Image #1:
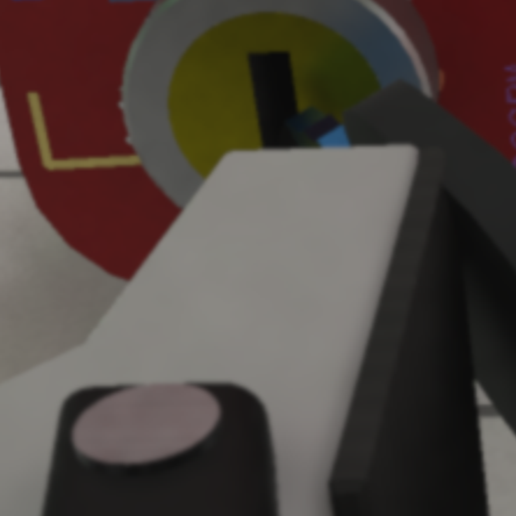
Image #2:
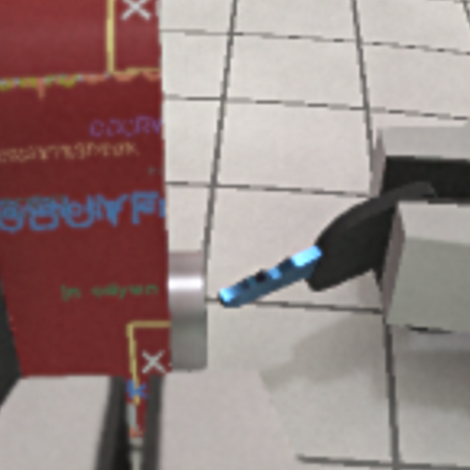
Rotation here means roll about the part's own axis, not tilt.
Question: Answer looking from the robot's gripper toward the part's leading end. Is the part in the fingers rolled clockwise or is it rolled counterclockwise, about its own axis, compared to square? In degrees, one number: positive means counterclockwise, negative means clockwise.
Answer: +19

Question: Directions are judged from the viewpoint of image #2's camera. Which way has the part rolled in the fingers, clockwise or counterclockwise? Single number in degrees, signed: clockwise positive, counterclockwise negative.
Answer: +19

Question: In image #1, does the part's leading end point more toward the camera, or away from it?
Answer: Away

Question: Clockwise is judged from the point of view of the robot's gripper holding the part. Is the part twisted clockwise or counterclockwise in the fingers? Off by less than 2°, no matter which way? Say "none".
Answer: Counterclockwise
